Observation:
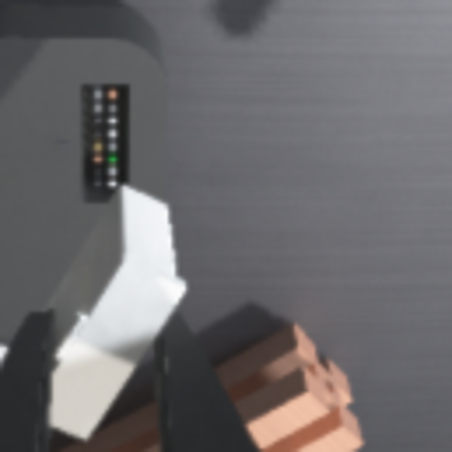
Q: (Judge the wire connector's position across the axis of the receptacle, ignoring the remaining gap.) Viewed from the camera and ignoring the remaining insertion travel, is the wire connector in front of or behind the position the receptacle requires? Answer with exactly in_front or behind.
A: in_front

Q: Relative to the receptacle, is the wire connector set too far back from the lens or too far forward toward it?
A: Too far forward toward the lens, 2.1 mm.

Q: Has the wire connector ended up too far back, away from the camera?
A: No

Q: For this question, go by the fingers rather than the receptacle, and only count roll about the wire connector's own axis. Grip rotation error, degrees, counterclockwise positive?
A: -28°

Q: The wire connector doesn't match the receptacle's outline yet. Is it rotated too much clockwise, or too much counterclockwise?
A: It's rotated too much clockwise.

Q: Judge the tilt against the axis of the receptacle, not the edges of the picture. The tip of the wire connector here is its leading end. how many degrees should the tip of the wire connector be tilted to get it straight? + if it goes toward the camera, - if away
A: +11°

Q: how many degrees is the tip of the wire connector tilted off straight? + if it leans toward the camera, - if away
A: -11°
